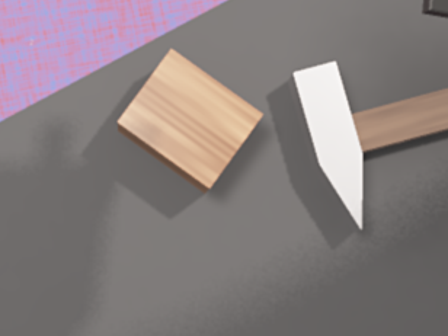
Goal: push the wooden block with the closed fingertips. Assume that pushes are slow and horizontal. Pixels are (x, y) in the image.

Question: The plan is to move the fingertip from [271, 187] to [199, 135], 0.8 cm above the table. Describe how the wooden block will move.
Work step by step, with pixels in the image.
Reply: In the image, it goes mostly left.
The center of mass is at [188, 122].
The push's line passes through the center of mass.
Pushing left, through the center of mass, slides it with almost no turn.
Answer: It slides along with almost no turn.
